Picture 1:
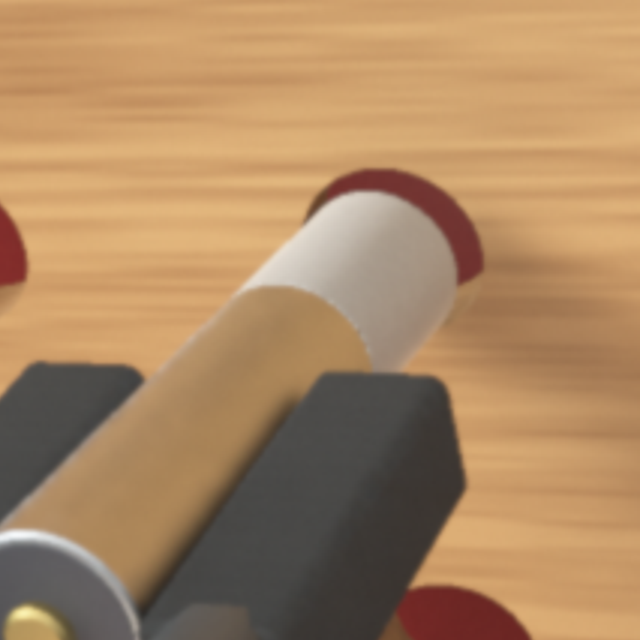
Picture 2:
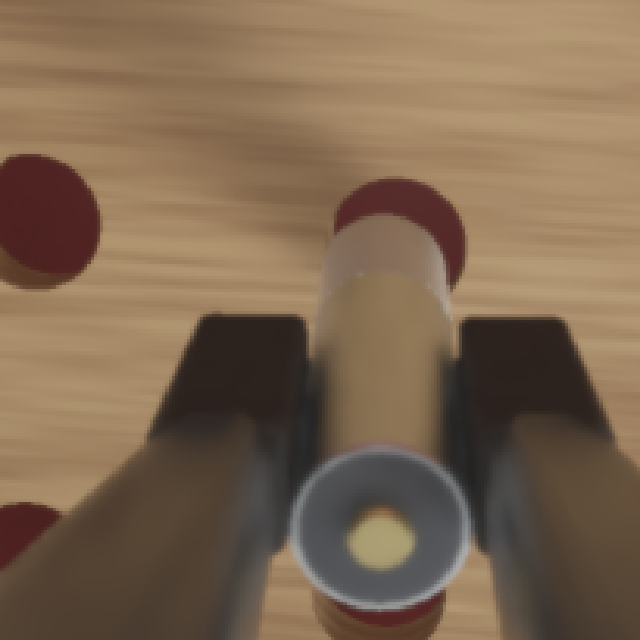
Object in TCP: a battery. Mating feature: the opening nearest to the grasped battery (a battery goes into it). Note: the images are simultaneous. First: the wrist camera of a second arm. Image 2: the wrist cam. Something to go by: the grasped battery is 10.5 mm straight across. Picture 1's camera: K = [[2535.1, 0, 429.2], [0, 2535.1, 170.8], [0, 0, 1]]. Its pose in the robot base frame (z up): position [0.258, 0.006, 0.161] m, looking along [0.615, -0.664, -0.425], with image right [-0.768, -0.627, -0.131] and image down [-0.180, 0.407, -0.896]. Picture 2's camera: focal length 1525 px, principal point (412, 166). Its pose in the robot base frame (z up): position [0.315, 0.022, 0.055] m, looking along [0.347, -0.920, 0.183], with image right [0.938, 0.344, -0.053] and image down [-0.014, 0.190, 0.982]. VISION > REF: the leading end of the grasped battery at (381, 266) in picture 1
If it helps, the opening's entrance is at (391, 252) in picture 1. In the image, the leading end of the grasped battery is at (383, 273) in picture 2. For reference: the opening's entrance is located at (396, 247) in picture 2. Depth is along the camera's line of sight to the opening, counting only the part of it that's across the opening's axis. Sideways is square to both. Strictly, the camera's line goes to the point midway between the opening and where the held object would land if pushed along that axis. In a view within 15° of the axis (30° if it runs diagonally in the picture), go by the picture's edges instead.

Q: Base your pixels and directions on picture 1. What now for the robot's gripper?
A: Swing the battery's tail end 7° to the right, pivoting on its tip. Move the battery 1.4 mm further from the camera. Then guide it straight in.
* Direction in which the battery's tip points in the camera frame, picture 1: [0.35, -0.37, 0.86]
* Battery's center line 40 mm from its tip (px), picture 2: (381, 497)
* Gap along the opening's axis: 4.2 mm
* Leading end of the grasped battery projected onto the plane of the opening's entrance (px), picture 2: (387, 261)
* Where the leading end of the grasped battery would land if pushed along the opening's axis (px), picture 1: (399, 235)
